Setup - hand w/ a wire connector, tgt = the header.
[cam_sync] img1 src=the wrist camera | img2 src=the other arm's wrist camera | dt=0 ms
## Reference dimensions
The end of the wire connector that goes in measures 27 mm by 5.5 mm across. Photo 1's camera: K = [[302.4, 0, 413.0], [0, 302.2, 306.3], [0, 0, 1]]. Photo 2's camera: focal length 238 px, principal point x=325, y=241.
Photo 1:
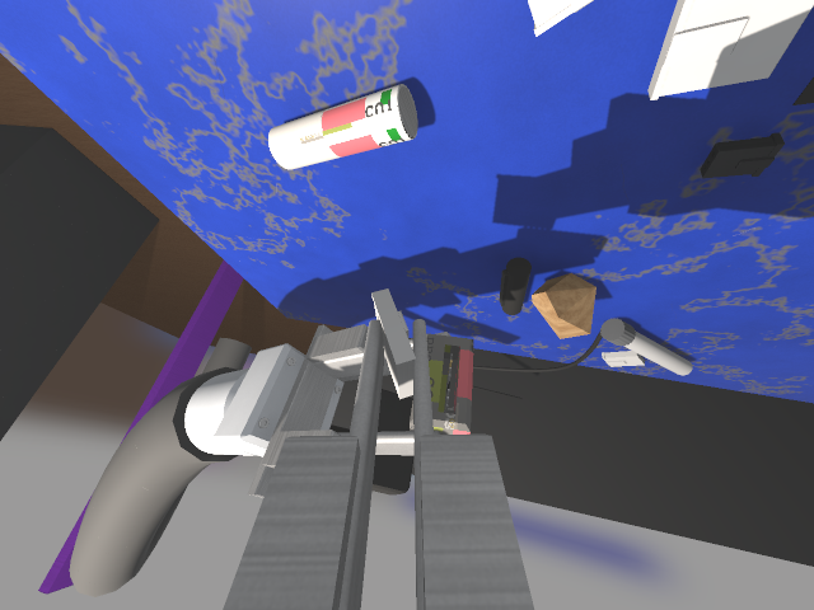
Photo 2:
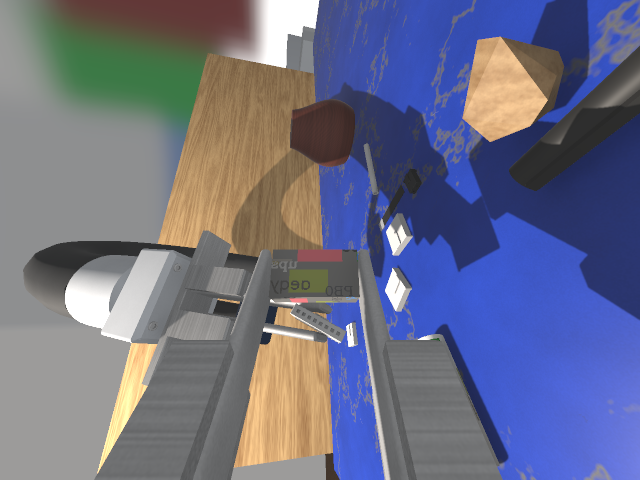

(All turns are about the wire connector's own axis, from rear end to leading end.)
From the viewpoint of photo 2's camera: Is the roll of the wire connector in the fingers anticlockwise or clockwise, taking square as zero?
clockwise
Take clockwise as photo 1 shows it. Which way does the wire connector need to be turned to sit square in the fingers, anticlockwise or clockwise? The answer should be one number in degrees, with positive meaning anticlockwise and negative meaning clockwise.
-18.5
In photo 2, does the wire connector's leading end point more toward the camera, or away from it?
toward
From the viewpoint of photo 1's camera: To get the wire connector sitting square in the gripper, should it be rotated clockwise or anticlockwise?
clockwise
